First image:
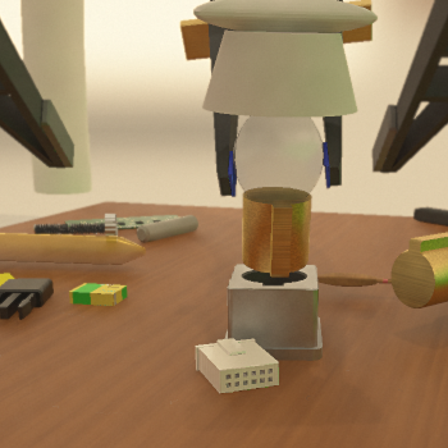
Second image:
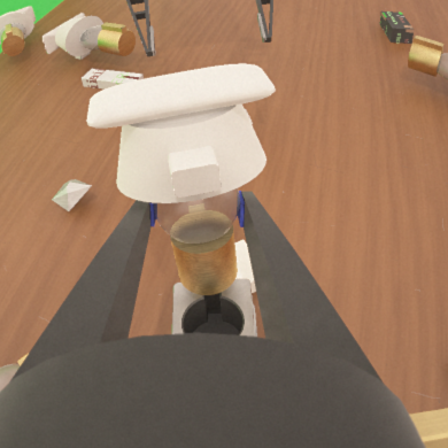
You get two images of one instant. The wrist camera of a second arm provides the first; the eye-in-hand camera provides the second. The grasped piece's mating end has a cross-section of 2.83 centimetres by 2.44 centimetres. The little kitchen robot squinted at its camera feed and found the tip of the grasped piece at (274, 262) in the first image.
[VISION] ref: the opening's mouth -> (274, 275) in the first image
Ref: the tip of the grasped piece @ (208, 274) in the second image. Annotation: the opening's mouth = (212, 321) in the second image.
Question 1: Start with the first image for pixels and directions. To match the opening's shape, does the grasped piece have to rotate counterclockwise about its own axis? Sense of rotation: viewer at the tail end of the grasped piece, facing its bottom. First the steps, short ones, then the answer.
Across its bottom, its midline runs from (243, 262) to (305, 261)
Matched to the opening, that would run from (243, 260) to (306, 263)
So it's rolled about 8° counterclockwise
So: No
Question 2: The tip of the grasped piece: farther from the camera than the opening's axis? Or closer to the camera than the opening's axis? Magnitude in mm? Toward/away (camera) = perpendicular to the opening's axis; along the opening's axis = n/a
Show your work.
The first image: bottom at (274, 262), opening at (274, 275)
The second image: bottom at (208, 274), opening at (212, 321)
Let g be the gap along the axis, d the offset away from the first image's camera, and s the offset to the right in the first image
s ≈ 0.1 mm
In the first image it looks 4.9 mm out along the axis: 0.97 g + 0.23 d = 4.9
In the second image it looks 19.9 mm out along the axis: 0.49 g - 0.87 d + 0.06 s = 19.9
Solving: g = 9.2 mm, d = -17.7 mm
So: Closer, 17.7 mm
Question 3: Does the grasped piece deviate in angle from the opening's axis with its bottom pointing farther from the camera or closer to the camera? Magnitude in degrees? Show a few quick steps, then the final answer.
If it were straight, the grasped piece would be seen about 78° from end-on
It's seen about 71° from end-on
Its tail end leans 78 - 71 = 7° closer to the camera, so its bottom points farther from the camera
So: Farther, 7°
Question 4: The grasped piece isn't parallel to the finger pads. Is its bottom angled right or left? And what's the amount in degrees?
Left, 7°
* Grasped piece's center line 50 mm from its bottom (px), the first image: (279, 120)
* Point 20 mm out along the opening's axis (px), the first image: (274, 224)
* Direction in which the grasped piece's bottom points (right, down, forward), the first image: [-0.03, 0.89, 0.45]
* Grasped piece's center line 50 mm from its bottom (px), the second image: (192, 176)
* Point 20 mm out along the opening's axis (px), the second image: (209, 296)
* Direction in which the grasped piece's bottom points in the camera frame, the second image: [0.14, 0.77, 0.63]
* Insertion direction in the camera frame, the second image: [0.11, 0.68, 0.72]
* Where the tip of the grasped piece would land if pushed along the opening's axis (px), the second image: (210, 286)
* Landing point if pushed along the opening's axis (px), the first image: (274, 286)
